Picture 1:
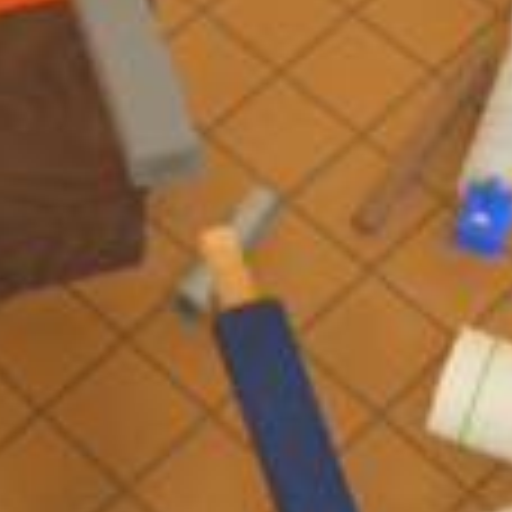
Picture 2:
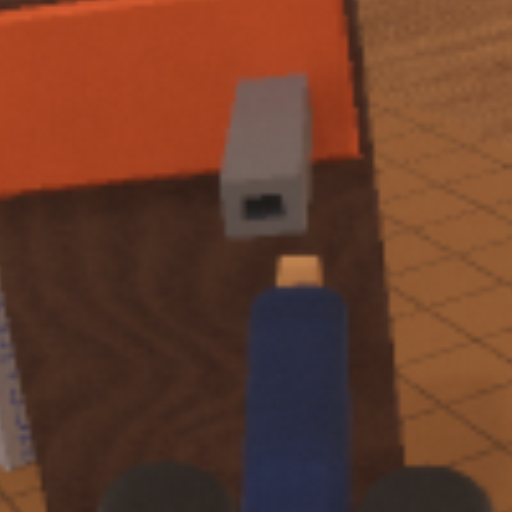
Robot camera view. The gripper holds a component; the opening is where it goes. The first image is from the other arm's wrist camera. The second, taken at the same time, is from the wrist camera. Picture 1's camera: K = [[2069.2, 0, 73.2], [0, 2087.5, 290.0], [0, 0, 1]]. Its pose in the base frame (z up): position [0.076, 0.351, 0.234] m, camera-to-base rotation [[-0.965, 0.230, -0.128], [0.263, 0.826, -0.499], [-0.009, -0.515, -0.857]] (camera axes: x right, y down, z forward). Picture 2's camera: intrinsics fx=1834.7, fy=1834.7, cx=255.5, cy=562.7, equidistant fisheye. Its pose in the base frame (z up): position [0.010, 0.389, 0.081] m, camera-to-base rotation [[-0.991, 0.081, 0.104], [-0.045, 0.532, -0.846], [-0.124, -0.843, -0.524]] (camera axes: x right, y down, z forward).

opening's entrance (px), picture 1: (167, 166)
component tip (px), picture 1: (215, 233)
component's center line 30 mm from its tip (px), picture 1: (291, 440)
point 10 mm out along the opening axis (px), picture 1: (190, 229)
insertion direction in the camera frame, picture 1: [-0.26, -0.83, 0.50]
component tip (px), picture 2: (299, 266)
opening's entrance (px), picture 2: (263, 207)
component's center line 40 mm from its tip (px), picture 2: (297, 476)
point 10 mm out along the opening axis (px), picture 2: (259, 242)
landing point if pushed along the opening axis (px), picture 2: (301, 231)
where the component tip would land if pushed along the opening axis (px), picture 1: (194, 173)
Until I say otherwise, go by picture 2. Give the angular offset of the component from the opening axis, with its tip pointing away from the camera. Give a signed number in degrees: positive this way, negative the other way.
-3
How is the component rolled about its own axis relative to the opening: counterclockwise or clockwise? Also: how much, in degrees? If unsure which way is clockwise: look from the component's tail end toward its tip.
Can't tell exactly from this view: somewhere between 14 degrees clockwise and 16 degrees counterclockwise. A closer look or another angle would help.
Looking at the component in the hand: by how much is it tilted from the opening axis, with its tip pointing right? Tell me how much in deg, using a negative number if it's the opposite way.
-1
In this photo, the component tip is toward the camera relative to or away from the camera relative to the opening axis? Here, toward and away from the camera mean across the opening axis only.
away
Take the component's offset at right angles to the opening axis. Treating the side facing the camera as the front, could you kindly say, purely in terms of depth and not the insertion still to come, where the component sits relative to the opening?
Behind it
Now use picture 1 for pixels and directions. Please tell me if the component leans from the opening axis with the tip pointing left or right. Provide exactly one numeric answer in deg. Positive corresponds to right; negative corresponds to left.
0
